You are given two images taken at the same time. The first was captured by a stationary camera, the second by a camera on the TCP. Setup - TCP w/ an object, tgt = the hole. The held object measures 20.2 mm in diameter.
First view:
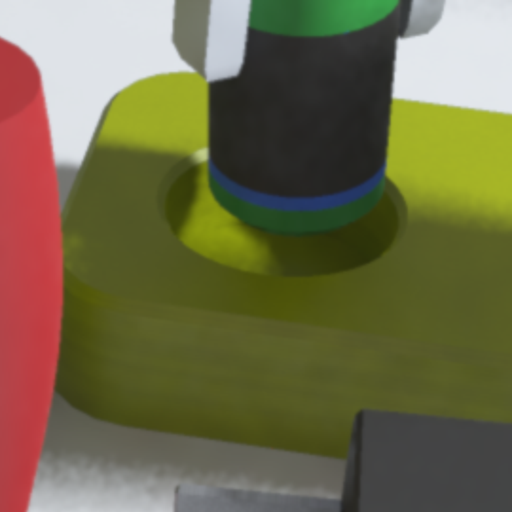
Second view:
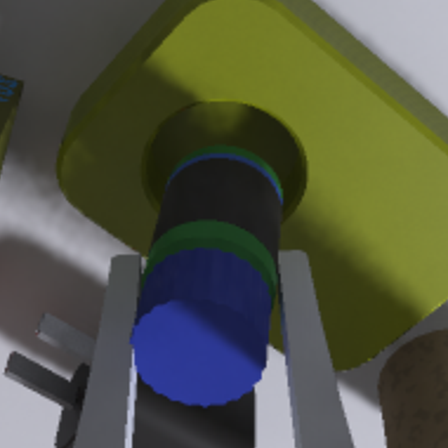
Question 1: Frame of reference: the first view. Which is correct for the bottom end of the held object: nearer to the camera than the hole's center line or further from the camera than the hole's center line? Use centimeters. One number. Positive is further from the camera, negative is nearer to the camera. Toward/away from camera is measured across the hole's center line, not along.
-0.15
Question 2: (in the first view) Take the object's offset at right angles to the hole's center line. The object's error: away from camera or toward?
Toward the camera.
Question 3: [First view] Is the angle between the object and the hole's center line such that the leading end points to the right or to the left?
Right
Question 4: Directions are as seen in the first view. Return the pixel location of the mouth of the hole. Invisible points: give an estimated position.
(282, 204)
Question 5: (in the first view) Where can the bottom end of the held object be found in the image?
(295, 195)
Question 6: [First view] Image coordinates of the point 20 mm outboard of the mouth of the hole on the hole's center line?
(299, 42)
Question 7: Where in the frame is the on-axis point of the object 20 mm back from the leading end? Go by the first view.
(302, 34)
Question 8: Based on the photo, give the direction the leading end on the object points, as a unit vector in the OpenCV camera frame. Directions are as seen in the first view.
[0.01, 0.66, 0.75]
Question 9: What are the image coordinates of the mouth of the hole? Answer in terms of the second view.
(224, 174)
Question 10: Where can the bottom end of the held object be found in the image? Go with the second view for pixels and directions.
(225, 190)
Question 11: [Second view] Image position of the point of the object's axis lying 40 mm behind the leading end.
(200, 337)
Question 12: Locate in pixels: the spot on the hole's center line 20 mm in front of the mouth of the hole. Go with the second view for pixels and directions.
(221, 237)
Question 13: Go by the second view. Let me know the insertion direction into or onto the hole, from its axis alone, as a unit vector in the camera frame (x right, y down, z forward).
[0.03, -0.52, 0.86]
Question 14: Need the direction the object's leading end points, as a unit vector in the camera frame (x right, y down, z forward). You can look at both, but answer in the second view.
[0.10, -0.51, 0.85]
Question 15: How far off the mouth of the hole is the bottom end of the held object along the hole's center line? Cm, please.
0.22 cm
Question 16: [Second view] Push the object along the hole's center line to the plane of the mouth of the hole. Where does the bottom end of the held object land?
(225, 184)
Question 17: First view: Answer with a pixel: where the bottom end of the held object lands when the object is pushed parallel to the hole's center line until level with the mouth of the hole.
(293, 212)
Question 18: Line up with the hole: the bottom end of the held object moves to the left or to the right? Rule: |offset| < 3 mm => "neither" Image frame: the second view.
neither
